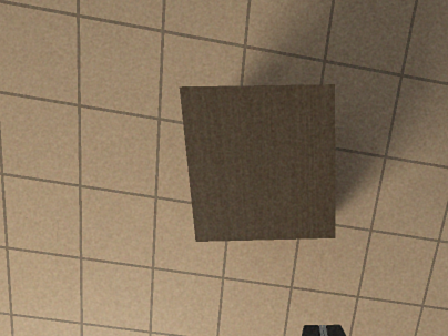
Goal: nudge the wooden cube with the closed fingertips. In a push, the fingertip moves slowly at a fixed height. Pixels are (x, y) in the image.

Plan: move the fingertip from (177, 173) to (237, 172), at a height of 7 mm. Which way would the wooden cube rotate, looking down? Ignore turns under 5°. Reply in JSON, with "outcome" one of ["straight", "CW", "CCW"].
{"outcome": "straight"}
